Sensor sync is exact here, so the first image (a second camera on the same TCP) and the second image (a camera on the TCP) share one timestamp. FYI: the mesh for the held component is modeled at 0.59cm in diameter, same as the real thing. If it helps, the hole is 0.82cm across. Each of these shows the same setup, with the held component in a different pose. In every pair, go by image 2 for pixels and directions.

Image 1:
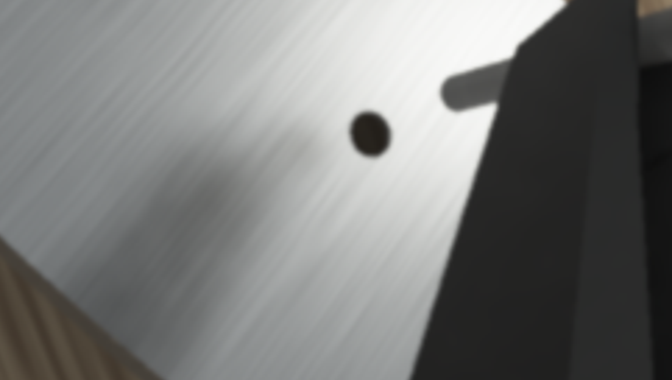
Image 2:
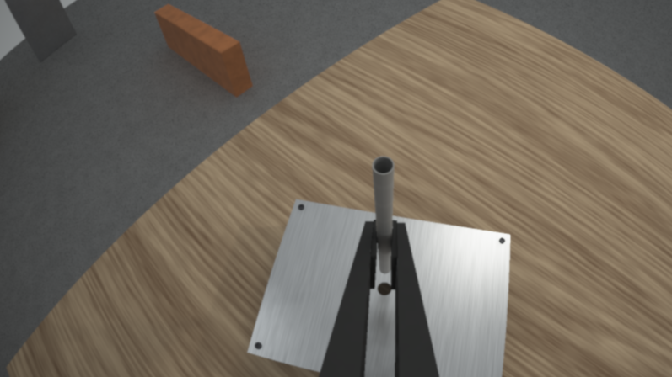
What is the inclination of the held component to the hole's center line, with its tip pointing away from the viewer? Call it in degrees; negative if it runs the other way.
4.6
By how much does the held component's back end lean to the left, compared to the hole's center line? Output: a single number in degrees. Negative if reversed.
1.1
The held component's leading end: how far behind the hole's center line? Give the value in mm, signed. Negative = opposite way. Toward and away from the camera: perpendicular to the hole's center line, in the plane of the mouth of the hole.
2.5
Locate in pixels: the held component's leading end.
[385, 268]
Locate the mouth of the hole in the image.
[384, 288]
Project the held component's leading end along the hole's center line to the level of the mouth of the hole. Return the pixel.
[384, 284]
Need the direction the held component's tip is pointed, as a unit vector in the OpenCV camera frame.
[-0.01, 0.47, 0.88]

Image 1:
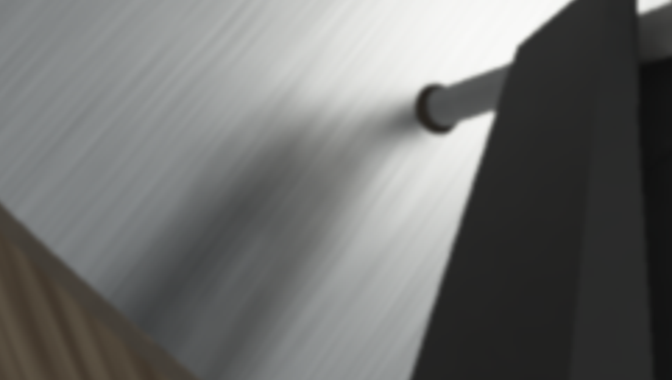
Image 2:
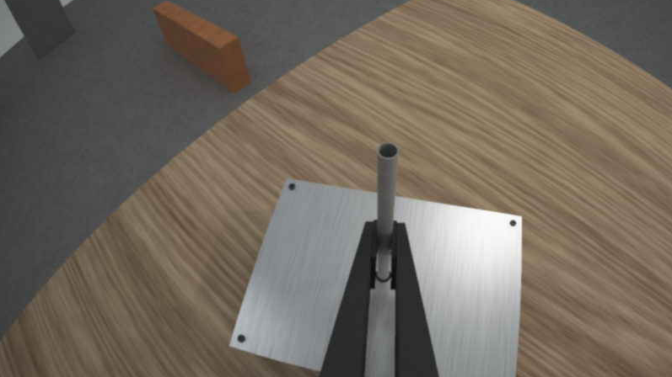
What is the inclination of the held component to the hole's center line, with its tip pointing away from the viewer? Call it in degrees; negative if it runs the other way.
0.0
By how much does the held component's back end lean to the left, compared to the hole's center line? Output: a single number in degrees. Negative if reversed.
0.0
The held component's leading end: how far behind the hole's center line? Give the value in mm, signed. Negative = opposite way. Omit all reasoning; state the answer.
0.0
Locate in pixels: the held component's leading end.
[383, 273]
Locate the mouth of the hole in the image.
[383, 275]
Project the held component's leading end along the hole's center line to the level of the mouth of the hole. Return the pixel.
[383, 275]
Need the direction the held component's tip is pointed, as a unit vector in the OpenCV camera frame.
[-0.03, 0.53, 0.84]

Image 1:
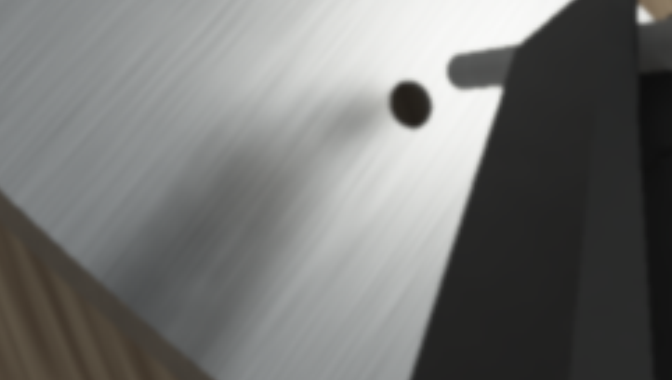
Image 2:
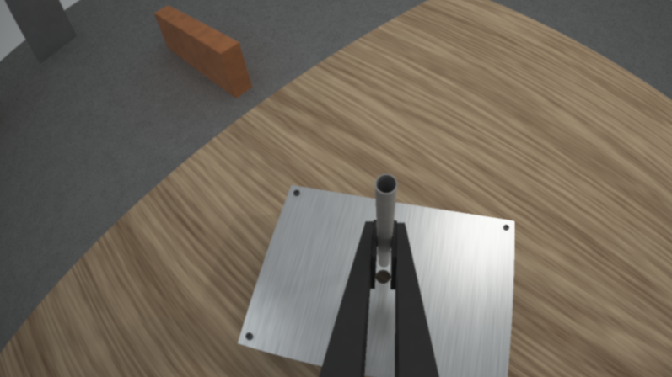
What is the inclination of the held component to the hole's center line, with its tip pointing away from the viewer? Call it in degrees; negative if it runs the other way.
10.5
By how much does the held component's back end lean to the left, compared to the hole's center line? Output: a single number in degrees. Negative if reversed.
0.1
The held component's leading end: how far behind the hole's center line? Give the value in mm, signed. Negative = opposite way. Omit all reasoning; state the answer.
3.2
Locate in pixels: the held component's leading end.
[383, 261]
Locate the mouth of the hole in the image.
[383, 276]
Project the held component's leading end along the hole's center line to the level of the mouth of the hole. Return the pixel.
[383, 271]
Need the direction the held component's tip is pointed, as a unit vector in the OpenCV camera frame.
[-0.02, 0.38, 0.92]

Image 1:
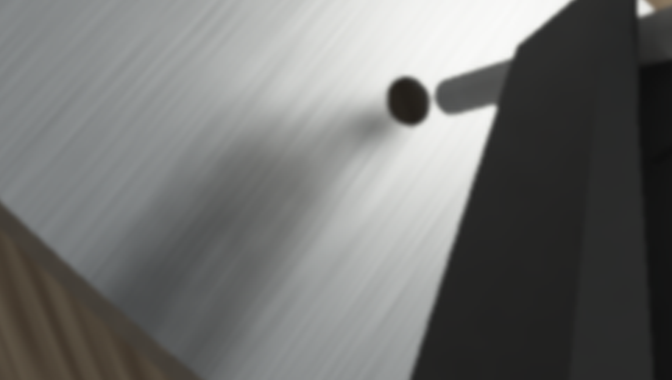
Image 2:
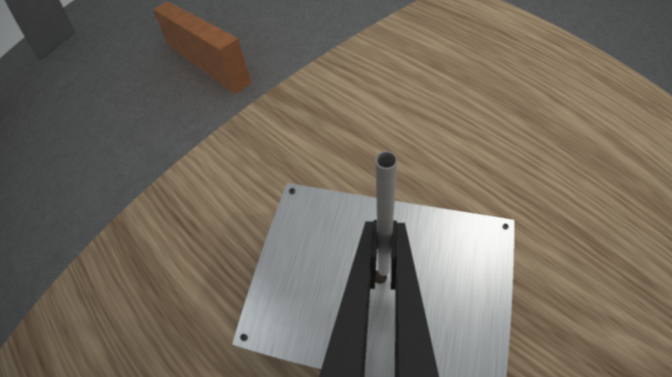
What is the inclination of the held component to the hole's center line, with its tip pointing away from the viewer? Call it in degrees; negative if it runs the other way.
3.0
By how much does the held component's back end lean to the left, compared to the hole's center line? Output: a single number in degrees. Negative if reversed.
0.4
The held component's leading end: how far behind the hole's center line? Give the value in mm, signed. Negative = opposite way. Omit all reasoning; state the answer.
0.1
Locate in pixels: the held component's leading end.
[383, 270]
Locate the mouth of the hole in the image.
[379, 276]
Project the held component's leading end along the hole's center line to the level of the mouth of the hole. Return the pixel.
[383, 276]
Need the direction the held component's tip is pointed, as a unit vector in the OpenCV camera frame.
[-0.02, 0.49, 0.87]

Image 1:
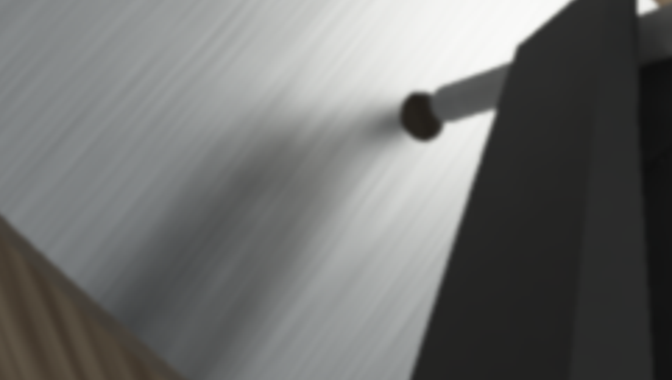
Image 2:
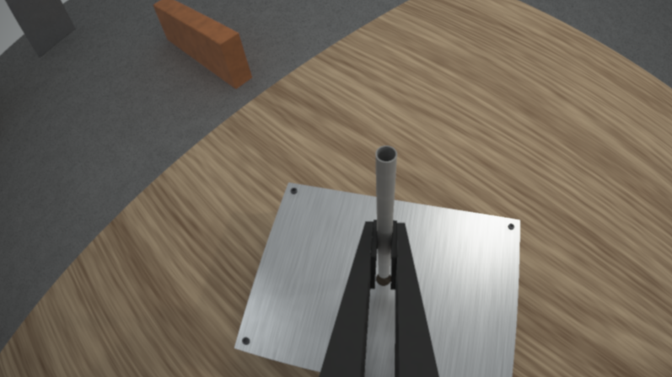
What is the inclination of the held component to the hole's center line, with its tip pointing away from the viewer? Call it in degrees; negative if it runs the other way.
0.1
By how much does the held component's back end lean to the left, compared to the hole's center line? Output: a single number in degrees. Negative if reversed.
0.2
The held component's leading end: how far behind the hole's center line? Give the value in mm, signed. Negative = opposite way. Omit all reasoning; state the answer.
1.0
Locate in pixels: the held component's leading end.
[383, 272]
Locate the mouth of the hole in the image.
[383, 278]
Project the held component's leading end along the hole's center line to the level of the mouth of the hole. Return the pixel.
[383, 276]
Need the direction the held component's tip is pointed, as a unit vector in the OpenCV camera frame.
[-0.02, 0.52, 0.86]
